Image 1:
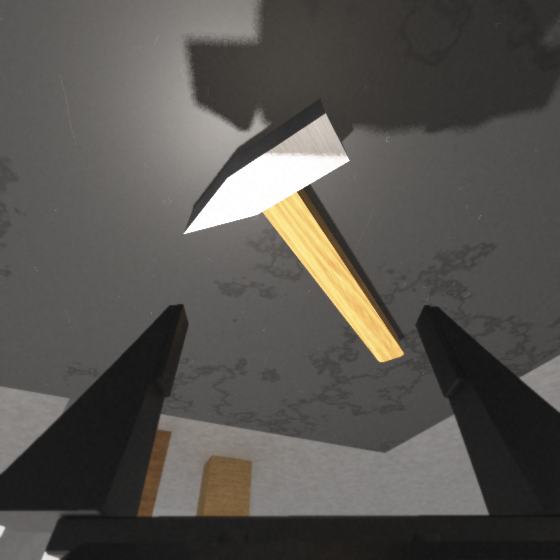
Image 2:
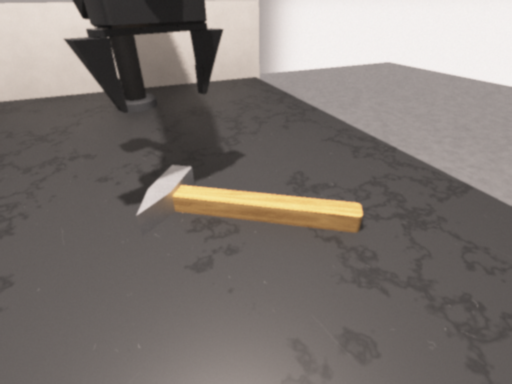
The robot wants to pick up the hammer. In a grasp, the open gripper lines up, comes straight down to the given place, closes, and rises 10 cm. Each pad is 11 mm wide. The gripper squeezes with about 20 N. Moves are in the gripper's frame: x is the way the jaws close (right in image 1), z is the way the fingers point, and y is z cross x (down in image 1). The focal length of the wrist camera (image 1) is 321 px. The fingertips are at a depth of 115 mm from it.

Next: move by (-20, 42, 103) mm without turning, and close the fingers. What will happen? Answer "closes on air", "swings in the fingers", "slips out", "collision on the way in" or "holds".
collision on the way in
